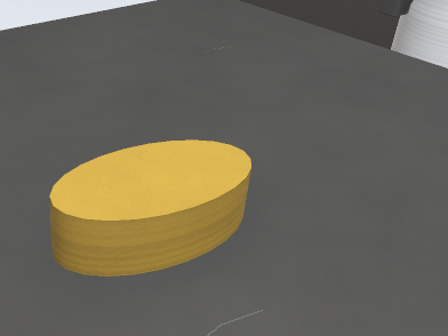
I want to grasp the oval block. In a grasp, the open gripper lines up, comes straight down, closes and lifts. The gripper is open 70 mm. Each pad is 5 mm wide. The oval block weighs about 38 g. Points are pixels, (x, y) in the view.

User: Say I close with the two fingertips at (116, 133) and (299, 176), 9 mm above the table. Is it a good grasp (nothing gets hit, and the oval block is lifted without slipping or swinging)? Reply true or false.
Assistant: false
